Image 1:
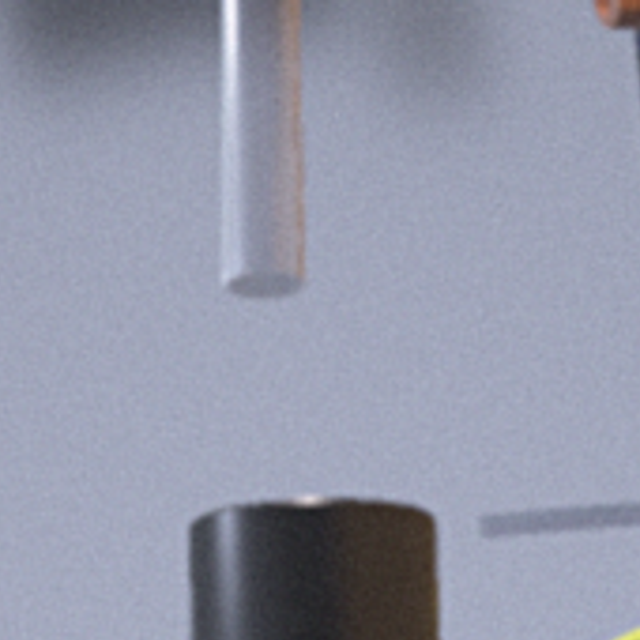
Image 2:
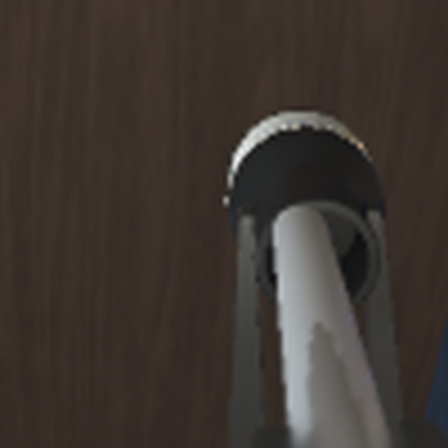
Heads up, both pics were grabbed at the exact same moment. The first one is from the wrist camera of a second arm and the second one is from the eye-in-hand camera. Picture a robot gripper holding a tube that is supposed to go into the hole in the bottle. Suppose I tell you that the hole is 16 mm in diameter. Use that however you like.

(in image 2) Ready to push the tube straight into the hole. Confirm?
Not yet. Shift the tube 3.3 mm to the right and 9.0 mm toward the bottom of the picture. Then push it straight in.

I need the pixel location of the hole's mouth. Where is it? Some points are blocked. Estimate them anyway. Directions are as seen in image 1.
[312, 519]

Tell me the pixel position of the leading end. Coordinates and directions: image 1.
[265, 285]

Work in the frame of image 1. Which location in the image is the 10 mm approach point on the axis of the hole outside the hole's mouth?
[308, 398]

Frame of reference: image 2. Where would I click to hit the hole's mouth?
[317, 261]

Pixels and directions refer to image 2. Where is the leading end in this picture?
[300, 231]

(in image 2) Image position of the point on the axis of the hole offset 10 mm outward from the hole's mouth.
[320, 274]

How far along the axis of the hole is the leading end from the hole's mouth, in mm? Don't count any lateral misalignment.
23.6 mm

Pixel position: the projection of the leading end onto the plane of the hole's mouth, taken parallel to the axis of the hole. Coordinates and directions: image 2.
[295, 203]

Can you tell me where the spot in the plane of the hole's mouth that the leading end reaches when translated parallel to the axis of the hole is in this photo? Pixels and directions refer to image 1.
[271, 538]

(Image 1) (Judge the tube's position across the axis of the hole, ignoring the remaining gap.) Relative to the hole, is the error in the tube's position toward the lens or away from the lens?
Away from the lens

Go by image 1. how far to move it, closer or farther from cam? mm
closer, 8.9 mm
